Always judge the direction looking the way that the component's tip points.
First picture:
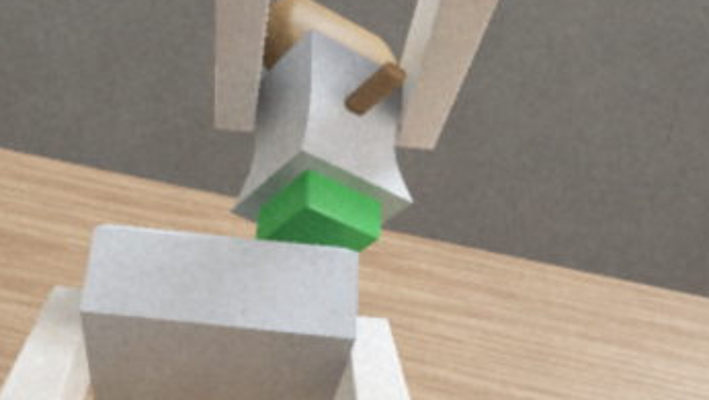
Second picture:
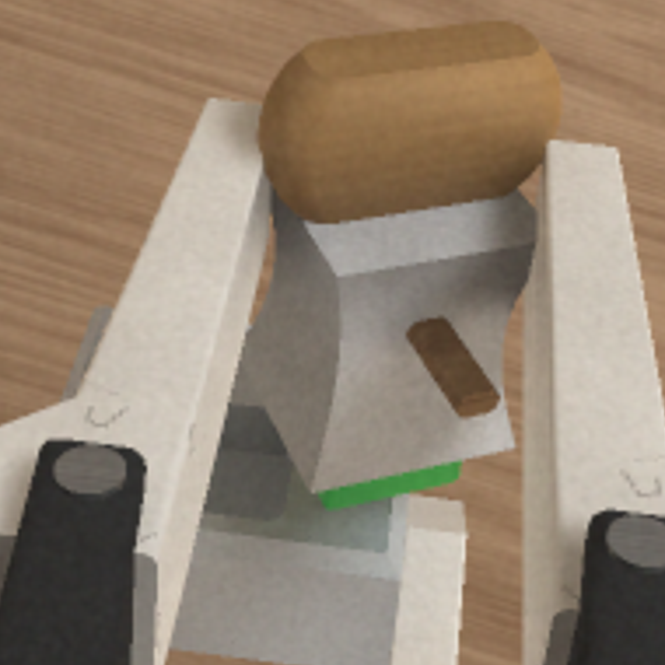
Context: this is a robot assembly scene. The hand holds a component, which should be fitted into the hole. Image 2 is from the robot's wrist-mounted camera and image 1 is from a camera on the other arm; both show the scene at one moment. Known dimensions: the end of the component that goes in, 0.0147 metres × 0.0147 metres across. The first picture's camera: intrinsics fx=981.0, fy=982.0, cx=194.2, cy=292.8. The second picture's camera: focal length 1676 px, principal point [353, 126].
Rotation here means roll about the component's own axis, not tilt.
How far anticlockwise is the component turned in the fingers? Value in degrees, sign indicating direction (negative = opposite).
28
